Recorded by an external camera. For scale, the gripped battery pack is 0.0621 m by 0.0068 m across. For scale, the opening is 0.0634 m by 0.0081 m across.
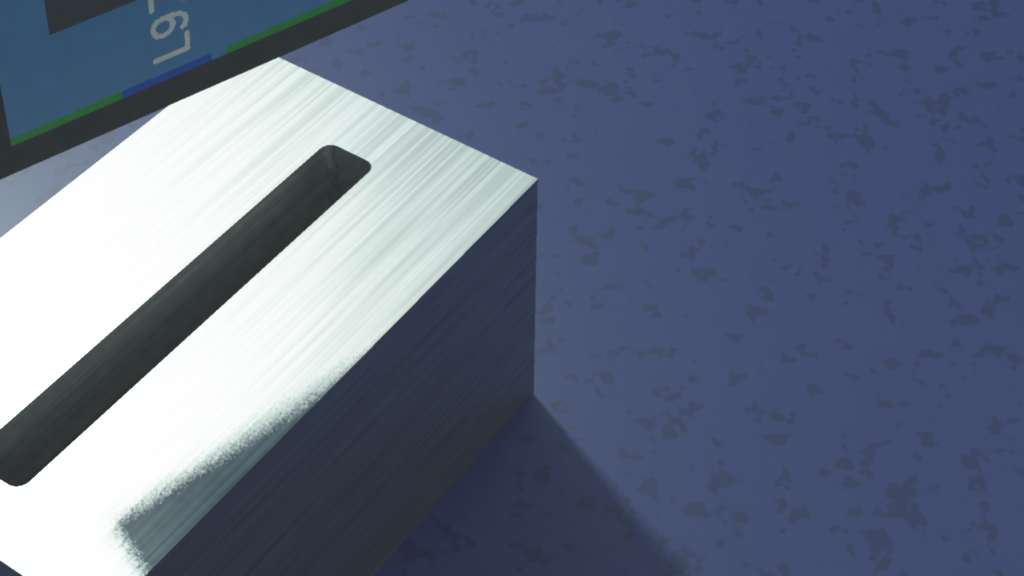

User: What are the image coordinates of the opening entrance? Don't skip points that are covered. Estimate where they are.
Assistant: x=188, y=299

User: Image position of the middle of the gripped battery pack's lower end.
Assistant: x=228, y=60

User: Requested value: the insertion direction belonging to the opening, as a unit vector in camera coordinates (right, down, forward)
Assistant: [0.00, 0.68, 0.73]

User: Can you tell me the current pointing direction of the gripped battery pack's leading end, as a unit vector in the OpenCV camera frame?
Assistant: [-0.11, 0.62, 0.78]

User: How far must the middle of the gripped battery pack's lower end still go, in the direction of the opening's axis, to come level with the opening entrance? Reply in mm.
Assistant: 29 mm

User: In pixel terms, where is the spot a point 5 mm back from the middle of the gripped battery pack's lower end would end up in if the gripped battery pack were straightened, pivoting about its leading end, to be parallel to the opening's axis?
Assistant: x=223, y=24

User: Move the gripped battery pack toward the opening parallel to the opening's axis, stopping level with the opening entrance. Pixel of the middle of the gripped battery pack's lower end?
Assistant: x=256, y=241

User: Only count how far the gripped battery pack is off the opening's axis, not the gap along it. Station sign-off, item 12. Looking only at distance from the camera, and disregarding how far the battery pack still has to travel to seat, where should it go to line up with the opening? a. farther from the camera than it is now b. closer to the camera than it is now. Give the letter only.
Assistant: b

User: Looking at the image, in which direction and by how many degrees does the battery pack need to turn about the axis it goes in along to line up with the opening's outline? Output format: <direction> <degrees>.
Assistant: counterclockwise 17

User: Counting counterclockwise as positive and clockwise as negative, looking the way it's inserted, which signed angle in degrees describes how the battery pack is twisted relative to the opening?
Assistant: -17°

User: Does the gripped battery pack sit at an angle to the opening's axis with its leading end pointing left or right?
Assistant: Left

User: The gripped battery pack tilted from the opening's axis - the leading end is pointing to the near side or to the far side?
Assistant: Far side

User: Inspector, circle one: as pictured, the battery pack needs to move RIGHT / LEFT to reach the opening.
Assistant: Left

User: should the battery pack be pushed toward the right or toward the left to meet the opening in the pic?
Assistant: toward the left
